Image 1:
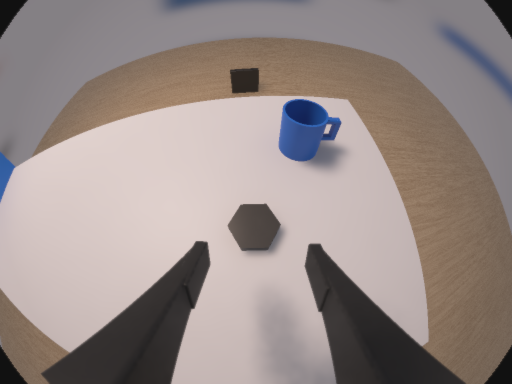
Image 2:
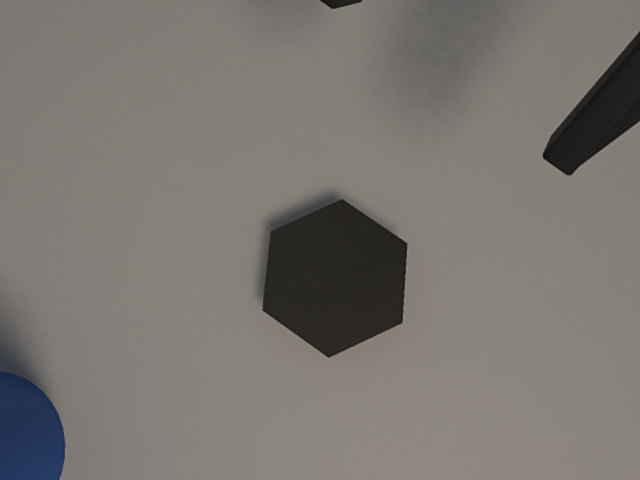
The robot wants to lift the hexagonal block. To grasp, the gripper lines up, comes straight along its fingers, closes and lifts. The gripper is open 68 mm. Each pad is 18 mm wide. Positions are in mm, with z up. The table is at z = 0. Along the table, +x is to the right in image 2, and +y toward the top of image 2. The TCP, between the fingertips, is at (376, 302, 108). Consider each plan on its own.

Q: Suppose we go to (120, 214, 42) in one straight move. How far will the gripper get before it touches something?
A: About 198 mm

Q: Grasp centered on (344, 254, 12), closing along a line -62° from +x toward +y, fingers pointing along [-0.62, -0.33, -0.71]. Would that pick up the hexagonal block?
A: Yes

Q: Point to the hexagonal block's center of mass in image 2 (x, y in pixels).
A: (335, 278)

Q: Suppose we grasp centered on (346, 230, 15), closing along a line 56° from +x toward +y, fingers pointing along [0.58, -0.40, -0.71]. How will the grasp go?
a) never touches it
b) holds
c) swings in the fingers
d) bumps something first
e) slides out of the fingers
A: d

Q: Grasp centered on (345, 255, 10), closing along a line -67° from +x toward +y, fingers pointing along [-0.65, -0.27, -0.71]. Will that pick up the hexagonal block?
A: Yes

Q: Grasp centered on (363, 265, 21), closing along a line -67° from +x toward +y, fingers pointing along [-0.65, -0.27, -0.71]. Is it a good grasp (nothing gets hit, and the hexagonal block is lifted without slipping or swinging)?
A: No
